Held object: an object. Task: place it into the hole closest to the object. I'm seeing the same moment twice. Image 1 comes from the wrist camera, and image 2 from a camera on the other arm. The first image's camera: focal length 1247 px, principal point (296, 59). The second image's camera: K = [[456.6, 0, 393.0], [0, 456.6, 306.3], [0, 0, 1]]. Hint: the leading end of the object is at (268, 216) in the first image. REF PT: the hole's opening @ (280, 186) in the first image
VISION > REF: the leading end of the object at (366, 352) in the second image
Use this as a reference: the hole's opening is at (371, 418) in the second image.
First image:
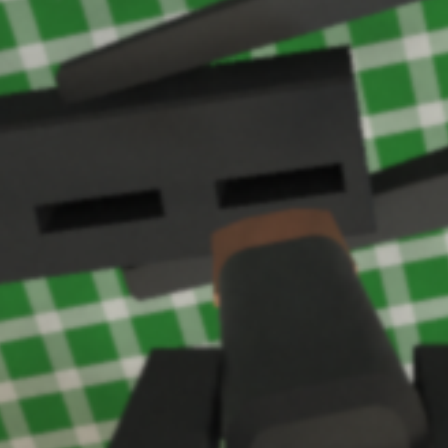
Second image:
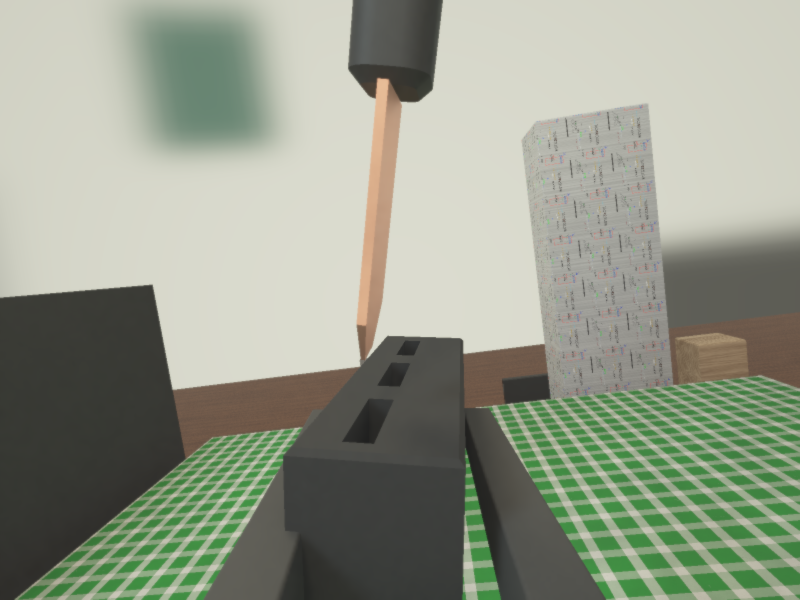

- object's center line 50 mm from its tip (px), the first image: (289, 297)
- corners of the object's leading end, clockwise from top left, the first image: (243, 218), (293, 209), (294, 213), (244, 223)
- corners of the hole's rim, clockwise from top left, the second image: (368, 398), (394, 399), (374, 443), (341, 441)
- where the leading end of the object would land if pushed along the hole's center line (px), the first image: (271, 193)
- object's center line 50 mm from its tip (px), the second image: (394, 60)
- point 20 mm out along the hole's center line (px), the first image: (276, 224)
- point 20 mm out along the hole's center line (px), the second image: (371, 312)

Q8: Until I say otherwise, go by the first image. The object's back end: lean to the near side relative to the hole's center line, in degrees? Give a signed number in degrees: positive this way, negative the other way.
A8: 8

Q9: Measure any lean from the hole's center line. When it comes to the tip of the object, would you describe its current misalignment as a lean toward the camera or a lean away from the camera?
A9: Away

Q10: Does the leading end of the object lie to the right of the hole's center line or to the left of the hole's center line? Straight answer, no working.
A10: left

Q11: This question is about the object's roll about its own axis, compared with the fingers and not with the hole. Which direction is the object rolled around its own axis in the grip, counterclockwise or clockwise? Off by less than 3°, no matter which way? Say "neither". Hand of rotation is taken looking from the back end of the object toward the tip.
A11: counterclockwise

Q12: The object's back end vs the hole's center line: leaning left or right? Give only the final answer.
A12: right

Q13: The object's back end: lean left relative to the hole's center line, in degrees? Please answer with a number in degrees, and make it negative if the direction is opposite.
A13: -4

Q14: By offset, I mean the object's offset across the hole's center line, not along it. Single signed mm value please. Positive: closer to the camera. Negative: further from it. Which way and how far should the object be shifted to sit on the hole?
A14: 1.5

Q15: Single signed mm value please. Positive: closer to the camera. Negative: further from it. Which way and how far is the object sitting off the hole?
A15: -1.5
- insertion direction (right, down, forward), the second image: [0.00, 0.99, 0.12]
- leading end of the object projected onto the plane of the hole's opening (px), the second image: (367, 414)
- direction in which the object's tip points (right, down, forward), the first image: [-0.07, -0.07, 0.99]
